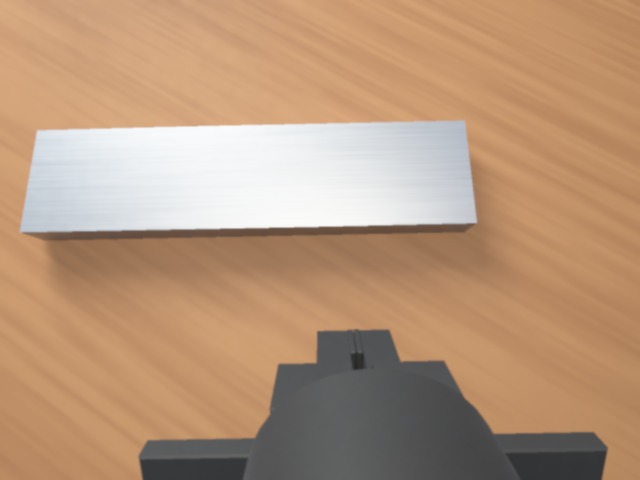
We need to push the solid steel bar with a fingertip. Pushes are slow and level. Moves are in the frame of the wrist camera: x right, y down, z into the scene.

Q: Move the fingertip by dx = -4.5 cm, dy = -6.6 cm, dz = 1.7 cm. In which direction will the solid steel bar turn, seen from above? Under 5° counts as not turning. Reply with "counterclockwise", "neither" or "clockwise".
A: neither
